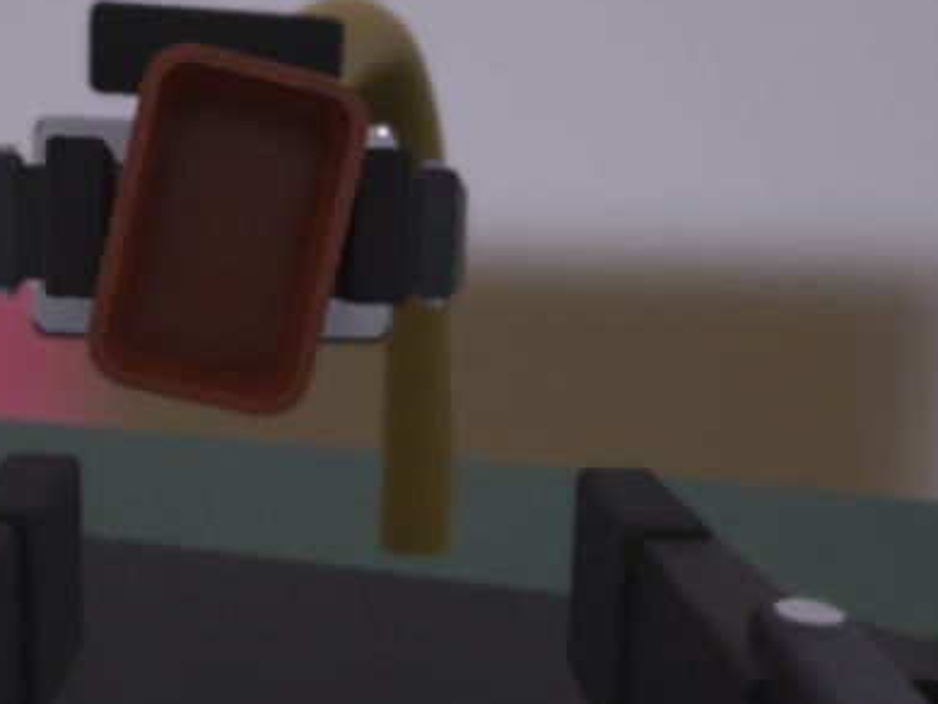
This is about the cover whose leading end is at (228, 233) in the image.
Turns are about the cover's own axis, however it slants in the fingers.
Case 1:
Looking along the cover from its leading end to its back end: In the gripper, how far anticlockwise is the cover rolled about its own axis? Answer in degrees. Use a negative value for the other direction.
-12

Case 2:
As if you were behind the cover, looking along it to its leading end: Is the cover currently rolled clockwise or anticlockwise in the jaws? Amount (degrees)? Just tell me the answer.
Anticlockwise, 12°

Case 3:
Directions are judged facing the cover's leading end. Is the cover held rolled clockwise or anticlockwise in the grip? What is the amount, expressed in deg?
Clockwise, 12°

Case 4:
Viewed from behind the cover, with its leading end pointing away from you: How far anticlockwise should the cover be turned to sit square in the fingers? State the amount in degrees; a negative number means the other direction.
-12

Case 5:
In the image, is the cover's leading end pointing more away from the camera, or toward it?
Toward
